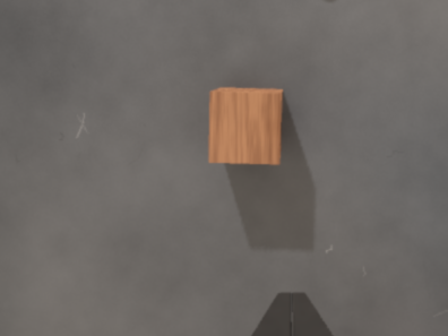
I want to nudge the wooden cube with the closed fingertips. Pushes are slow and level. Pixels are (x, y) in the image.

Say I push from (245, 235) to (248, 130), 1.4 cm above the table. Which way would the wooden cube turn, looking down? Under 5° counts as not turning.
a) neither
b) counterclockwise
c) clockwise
a
